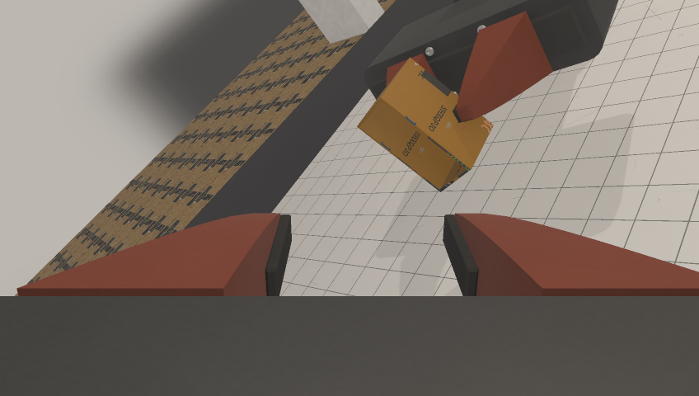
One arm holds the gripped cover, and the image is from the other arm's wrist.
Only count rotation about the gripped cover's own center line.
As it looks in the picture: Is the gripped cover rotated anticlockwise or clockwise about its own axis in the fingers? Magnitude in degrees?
anticlockwise, 24°
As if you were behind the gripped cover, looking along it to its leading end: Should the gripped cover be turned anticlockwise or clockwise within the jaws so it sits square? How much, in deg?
anticlockwise, 24°
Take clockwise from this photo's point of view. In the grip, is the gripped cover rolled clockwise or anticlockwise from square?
anticlockwise
